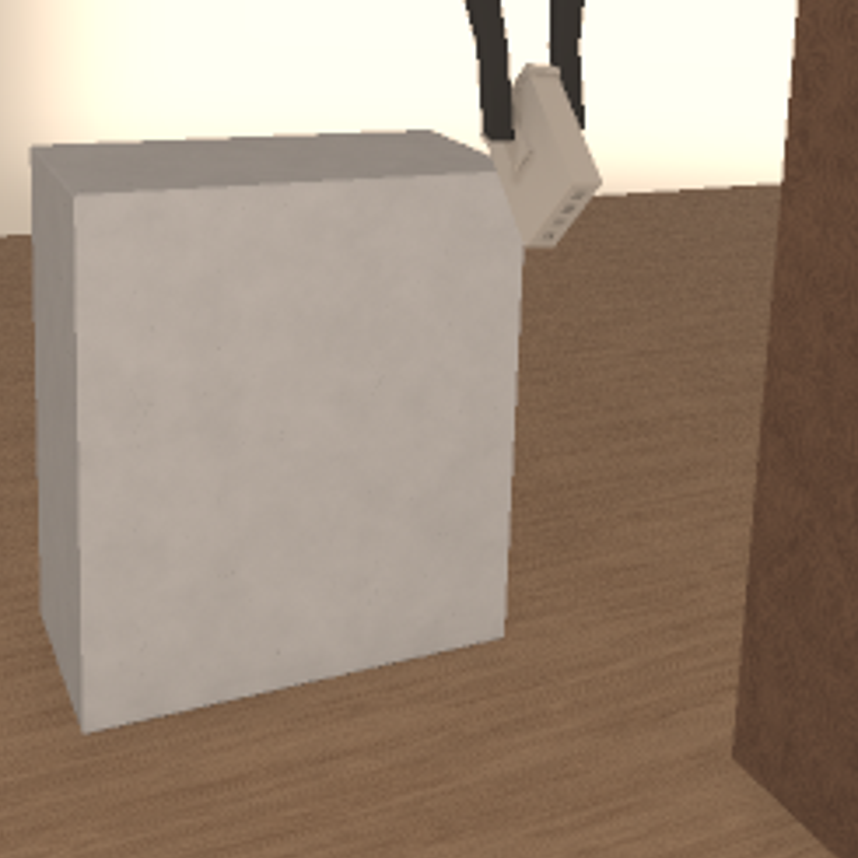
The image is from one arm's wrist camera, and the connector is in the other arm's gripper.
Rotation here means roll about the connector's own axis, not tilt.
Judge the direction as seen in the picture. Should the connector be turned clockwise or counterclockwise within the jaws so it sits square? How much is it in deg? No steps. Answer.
Counterclockwise, 8°

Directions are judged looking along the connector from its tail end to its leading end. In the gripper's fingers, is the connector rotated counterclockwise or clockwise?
Counterclockwise

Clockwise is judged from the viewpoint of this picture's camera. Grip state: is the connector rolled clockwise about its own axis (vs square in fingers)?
Yes
